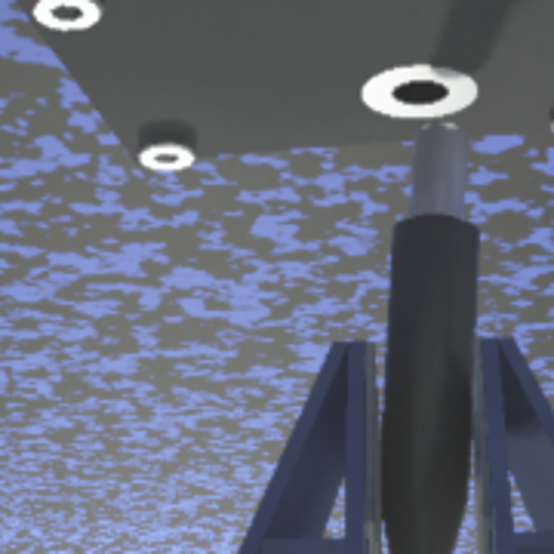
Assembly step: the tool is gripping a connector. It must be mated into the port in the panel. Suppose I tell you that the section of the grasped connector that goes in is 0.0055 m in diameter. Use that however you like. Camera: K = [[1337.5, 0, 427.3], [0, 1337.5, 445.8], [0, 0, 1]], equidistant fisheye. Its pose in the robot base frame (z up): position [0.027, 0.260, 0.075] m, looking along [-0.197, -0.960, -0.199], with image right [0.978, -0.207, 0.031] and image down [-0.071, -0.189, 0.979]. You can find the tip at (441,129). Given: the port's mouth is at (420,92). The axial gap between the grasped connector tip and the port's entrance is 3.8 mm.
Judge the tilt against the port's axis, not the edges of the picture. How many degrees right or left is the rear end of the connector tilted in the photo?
5° left.

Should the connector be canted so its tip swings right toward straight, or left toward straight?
Left

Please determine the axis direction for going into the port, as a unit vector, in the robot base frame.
[0.00, 0.00, -1.00]

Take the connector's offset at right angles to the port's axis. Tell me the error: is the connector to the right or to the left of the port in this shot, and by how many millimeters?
To the right, 2.0 millimeters

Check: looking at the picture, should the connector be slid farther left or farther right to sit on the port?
Farther left

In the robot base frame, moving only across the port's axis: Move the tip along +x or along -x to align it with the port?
-x

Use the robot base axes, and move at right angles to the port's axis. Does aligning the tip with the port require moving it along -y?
no

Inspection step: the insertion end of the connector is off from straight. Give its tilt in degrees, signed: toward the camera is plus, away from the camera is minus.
3°

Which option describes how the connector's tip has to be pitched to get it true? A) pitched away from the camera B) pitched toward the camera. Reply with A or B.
A

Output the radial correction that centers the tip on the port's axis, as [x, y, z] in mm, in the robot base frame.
[-1.8, 1.3, 0.0]
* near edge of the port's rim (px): (419,79)
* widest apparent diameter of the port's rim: 59 px
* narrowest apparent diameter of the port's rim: 26 px
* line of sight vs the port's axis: 63 degrees
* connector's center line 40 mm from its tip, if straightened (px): (455,517)
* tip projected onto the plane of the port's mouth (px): (439,95)
